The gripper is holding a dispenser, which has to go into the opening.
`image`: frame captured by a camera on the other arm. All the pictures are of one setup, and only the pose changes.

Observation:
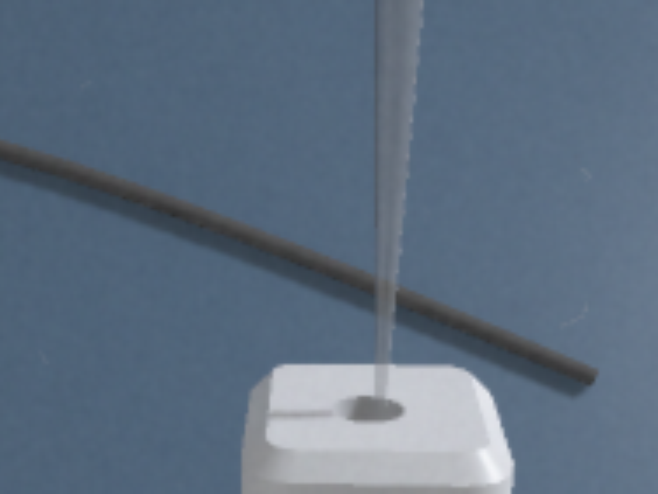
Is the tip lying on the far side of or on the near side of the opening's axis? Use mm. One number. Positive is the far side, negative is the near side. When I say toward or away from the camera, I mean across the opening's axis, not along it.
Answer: -0.8

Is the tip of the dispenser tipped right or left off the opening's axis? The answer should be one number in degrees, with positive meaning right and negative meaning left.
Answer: 0

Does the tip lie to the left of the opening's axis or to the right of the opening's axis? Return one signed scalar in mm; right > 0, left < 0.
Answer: 1.2
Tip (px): (379, 410)
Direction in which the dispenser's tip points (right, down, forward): [-0.02, 0.91, 0.42]

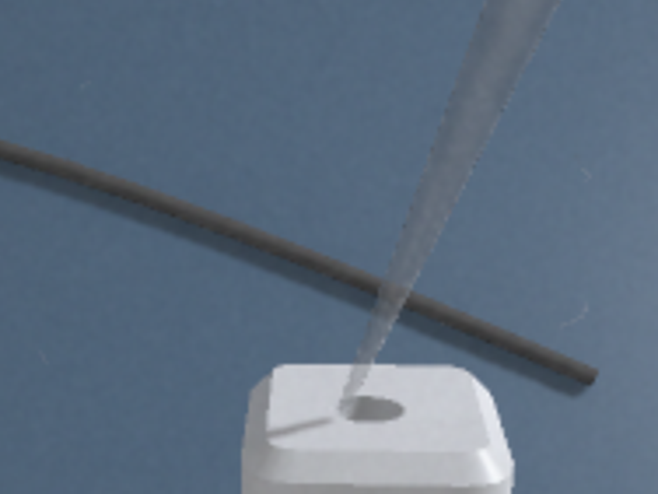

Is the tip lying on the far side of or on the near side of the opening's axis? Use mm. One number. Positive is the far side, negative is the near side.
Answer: -3.0

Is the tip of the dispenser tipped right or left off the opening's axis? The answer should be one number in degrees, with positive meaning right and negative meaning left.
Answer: -15

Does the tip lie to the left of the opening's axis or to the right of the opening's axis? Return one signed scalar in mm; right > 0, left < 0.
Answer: -2.4
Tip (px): (343, 408)
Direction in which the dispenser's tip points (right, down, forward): [-0.25, 0.58, 0.77]

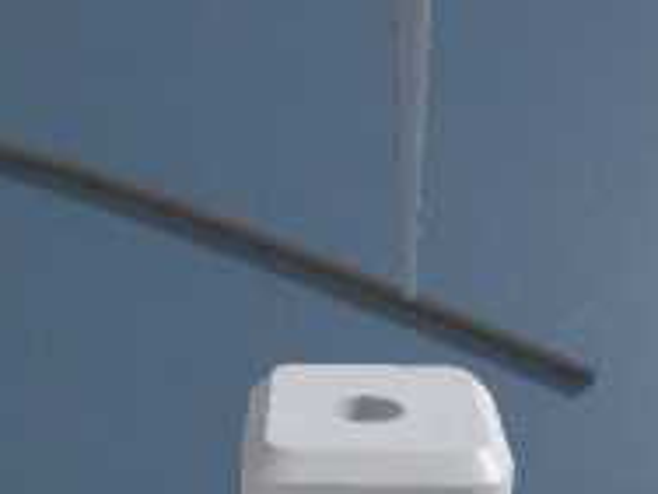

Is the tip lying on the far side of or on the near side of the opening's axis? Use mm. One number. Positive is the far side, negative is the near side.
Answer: -3.0

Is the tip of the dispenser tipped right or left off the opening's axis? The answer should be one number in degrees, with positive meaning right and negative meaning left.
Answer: 2

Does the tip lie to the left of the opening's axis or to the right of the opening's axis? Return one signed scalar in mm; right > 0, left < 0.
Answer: 3.3
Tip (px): (408, 299)
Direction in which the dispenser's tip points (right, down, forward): [0.02, 0.92, 0.39]

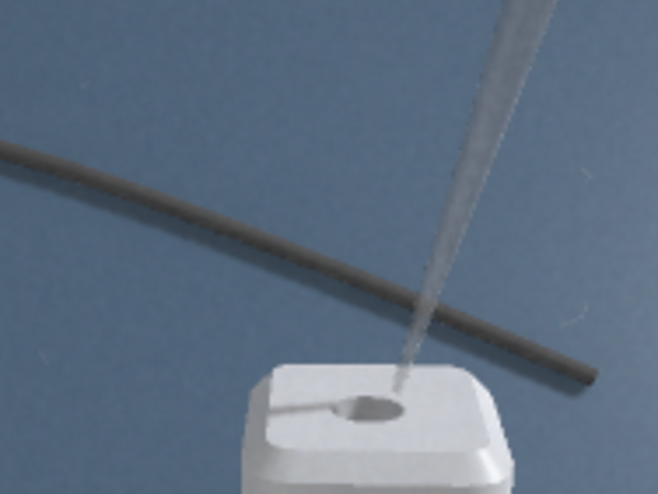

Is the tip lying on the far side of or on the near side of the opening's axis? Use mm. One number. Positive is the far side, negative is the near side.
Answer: 3.0

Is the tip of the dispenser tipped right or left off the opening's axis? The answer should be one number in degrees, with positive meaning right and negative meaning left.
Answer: -14

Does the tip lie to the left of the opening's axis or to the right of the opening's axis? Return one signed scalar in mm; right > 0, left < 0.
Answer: 2.6
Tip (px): (395, 391)
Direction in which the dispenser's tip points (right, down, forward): [-0.25, 0.79, 0.56]

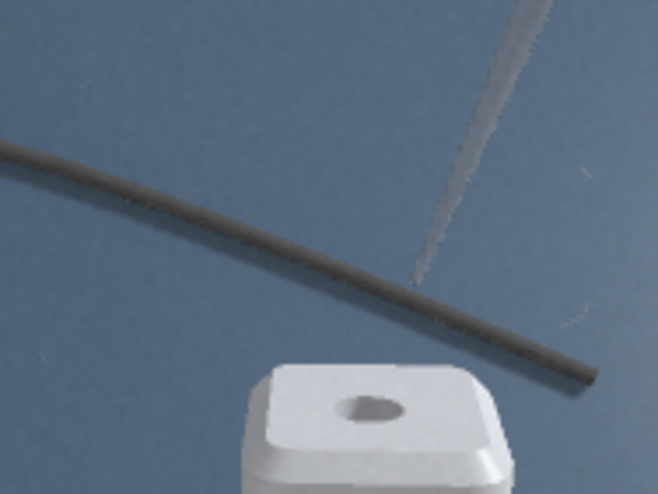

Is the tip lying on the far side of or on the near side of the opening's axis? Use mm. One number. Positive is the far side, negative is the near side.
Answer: -1.3

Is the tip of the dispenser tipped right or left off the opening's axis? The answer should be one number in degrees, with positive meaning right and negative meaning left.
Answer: -20

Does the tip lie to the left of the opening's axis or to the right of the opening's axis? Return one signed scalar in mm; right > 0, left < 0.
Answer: 3.9
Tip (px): (414, 283)
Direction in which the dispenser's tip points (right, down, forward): [-0.37, 0.88, 0.31]

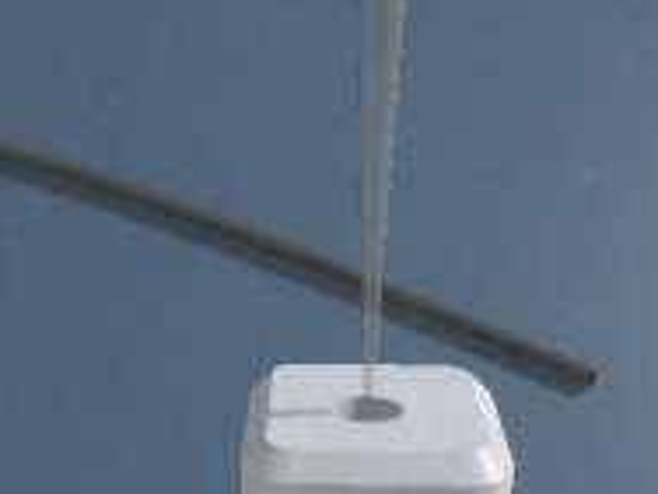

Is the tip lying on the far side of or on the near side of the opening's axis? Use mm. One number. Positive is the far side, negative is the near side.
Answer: -0.1

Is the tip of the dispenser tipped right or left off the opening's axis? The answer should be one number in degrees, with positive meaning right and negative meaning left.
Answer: 0

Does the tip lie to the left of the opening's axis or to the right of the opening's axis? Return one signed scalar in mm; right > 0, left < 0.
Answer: -0.1
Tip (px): (367, 395)
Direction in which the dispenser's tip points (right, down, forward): [0.00, 0.87, 0.50]

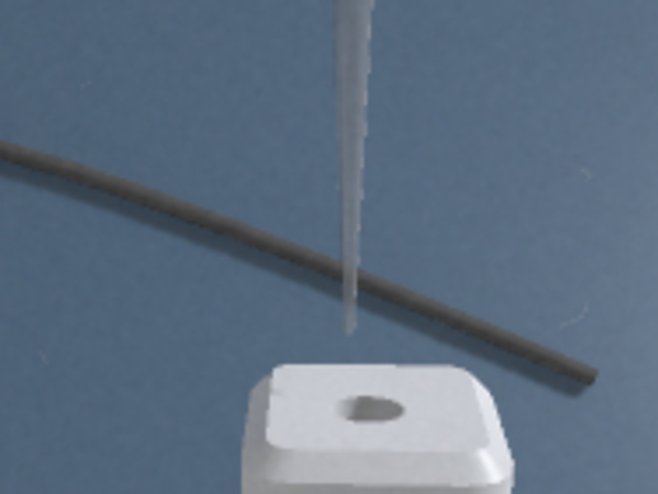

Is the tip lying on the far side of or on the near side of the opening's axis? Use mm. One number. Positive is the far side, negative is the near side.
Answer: 5.0

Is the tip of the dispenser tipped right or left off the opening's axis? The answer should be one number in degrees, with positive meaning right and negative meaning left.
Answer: 1

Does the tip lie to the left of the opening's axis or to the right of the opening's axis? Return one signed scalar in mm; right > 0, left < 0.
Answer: -2.1
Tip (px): (348, 333)
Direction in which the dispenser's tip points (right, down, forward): [0.00, 0.91, 0.41]
